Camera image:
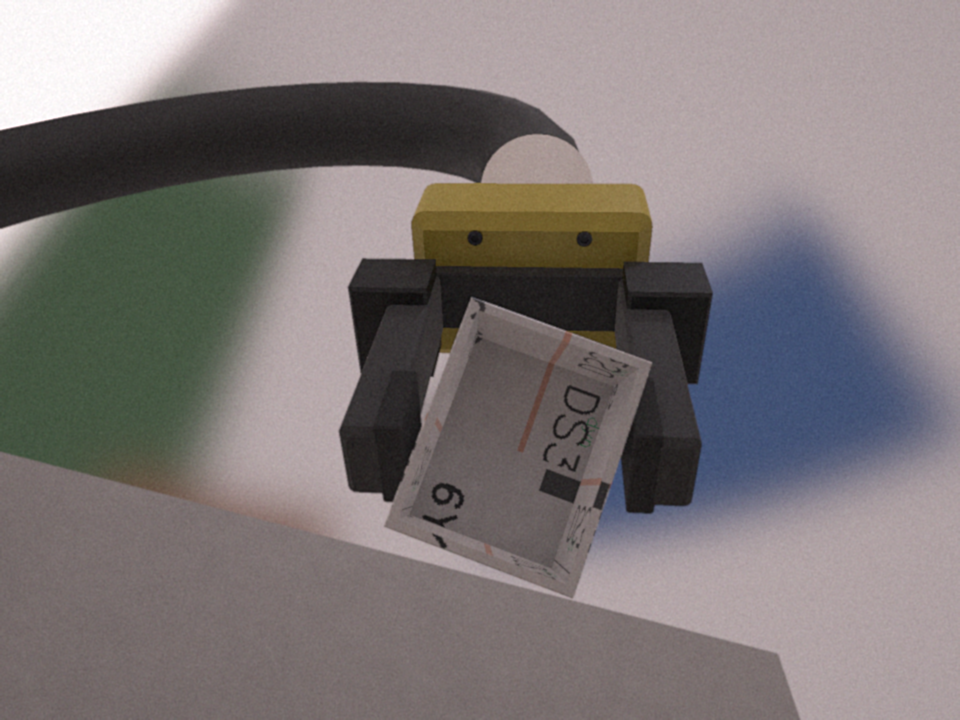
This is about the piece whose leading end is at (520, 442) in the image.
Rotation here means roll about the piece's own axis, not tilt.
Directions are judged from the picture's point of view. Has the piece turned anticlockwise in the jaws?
no
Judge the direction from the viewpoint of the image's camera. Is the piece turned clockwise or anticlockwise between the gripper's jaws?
clockwise
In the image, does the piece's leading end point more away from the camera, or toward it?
toward
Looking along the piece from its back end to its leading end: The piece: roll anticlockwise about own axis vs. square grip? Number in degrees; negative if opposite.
18
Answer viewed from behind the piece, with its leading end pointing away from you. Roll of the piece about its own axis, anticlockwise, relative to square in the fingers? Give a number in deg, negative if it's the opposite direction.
18
